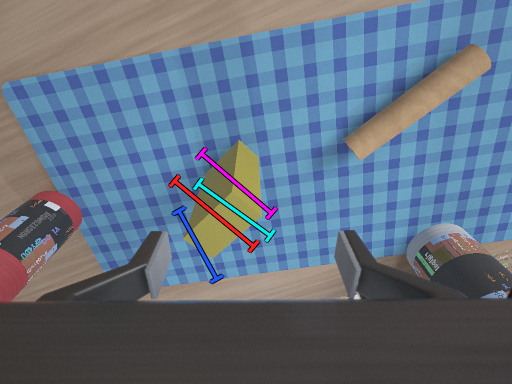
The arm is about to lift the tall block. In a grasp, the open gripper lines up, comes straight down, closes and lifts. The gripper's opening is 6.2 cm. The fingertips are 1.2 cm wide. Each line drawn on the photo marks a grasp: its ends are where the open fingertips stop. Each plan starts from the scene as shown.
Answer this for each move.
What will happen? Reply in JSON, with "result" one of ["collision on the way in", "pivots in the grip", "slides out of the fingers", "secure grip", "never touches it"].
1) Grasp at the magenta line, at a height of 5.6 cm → {"result": "secure grip"}
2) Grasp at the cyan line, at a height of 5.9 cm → {"result": "secure grip"}
